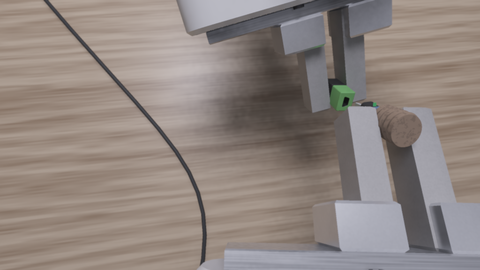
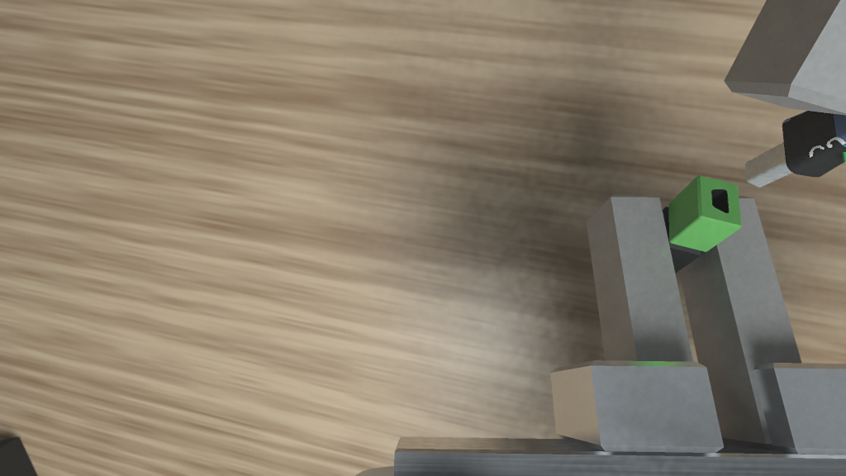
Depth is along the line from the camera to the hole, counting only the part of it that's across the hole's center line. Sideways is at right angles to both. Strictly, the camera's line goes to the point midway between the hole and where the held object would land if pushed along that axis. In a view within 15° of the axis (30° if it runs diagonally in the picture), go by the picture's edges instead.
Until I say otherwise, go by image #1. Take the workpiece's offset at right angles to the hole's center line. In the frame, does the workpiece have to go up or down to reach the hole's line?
It has to go down in the frame.
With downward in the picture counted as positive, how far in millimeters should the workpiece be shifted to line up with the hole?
+2 mm
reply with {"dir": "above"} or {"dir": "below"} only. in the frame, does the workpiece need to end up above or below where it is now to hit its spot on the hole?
{"dir": "below"}
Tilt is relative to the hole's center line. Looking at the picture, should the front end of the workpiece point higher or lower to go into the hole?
higher
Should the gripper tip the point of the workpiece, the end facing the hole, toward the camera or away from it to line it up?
Toward the camera
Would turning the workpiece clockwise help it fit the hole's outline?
Yes.
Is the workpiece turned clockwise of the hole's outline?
No.
